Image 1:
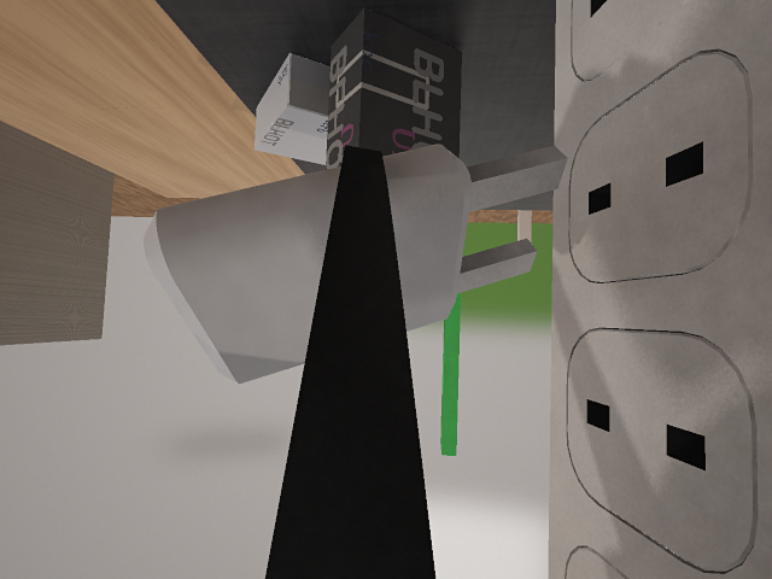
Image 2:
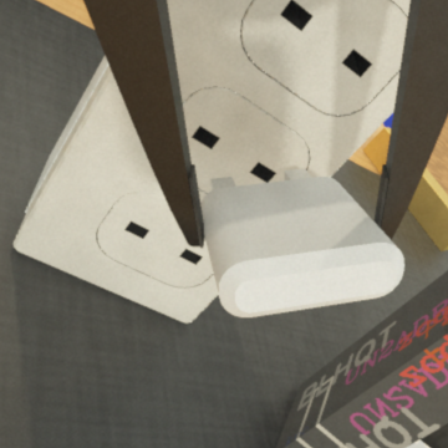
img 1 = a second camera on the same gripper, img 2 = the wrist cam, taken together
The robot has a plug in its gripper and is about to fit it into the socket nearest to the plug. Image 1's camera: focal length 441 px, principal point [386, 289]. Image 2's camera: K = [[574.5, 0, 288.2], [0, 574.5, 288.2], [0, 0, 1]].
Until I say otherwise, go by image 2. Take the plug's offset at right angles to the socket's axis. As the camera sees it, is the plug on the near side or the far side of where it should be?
the near side
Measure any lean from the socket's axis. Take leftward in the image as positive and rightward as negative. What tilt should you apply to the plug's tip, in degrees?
-9.3°
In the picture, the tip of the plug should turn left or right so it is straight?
right
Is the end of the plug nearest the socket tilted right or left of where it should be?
left
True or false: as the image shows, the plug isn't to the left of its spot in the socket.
True
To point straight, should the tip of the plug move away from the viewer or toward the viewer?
toward
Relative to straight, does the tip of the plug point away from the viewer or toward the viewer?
away
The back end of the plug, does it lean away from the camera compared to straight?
No
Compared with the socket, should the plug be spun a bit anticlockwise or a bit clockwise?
clockwise
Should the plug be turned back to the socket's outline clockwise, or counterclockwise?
clockwise
